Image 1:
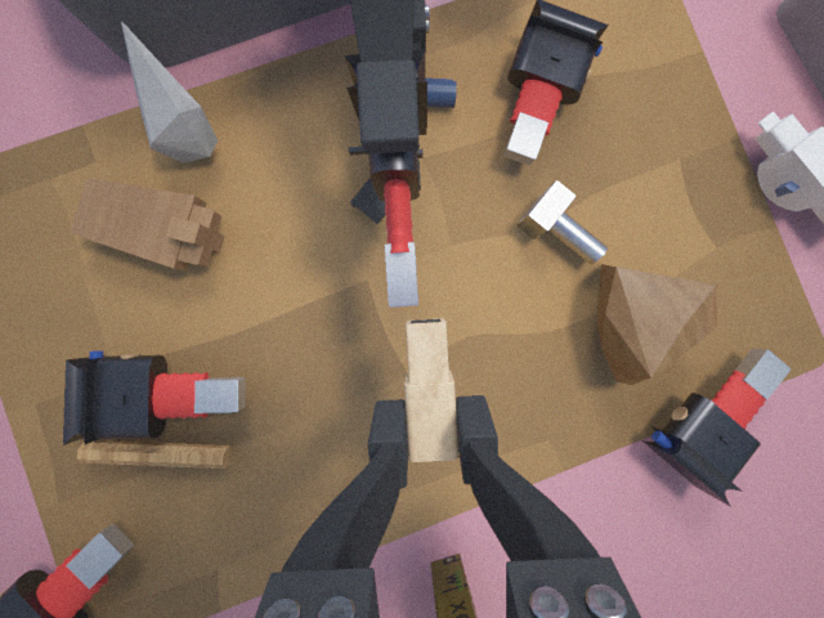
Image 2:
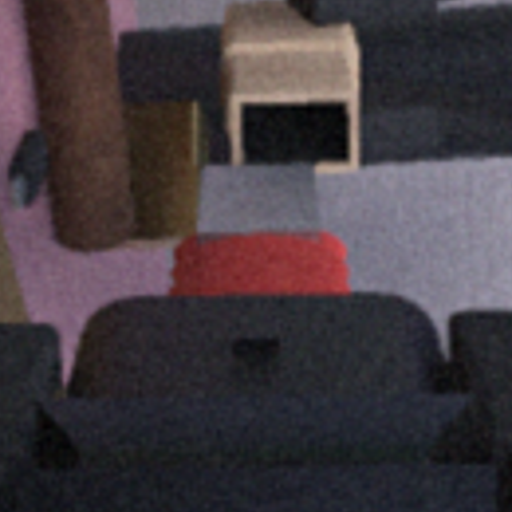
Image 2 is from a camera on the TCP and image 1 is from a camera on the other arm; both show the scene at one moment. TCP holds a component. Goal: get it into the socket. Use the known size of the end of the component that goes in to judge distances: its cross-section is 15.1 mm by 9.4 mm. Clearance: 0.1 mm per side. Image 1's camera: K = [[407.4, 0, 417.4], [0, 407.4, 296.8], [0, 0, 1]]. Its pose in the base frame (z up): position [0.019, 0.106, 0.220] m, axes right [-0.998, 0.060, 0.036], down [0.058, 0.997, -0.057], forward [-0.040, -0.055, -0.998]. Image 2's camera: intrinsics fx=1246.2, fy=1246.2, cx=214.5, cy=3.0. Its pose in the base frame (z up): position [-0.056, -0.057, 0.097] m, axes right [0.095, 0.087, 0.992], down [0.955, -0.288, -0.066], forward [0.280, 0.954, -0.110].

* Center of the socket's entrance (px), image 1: (425, 321)
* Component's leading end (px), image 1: (404, 306)
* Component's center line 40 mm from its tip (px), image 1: (396, 188)
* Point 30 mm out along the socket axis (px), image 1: (420, 228)
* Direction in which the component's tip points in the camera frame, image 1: [0.06, 1.00, -0.01]
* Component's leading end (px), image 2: (259, 194)
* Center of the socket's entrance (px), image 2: (295, 133)
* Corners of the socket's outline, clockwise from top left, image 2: (239, 103), (349, 100), (349, 163), (241, 166)
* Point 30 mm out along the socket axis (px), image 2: (304, 230)
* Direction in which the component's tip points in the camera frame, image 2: [0.04, -0.29, 0.96]
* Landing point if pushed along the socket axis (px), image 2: (259, 178)
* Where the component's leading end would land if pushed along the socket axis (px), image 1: (405, 321)

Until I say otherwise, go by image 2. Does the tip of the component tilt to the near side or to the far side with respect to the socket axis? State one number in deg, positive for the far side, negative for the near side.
0

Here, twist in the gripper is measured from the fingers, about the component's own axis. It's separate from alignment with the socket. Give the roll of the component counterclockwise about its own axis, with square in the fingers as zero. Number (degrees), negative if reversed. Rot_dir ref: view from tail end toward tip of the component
0

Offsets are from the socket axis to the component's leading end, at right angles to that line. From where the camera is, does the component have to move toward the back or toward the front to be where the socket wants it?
front

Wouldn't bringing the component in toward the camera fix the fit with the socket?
Yes

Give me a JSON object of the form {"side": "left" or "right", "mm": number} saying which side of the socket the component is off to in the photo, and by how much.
{"side": "left", "mm": 5.5}

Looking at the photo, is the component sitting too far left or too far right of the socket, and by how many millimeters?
Too far left, 5.5 mm
